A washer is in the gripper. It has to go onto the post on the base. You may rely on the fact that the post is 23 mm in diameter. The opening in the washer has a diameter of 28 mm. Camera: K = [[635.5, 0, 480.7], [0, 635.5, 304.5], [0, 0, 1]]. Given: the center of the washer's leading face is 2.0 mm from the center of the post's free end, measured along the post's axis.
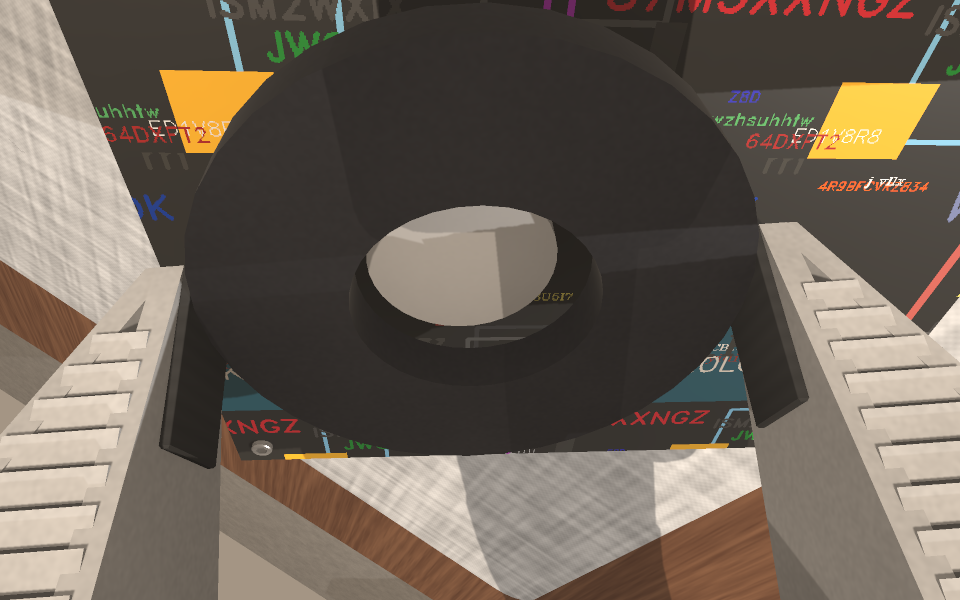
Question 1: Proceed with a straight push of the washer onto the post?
Yes. It's lined up and straight, so push it straight on.
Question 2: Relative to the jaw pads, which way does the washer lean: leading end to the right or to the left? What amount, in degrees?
0°
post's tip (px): (462, 261)
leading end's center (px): (474, 270)
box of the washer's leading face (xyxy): [203, 3, 736, 418]
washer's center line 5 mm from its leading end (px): (476, 299)
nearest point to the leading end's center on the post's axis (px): (463, 272)
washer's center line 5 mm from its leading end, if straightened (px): (476, 299)
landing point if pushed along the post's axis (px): (473, 258)
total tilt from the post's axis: 0°
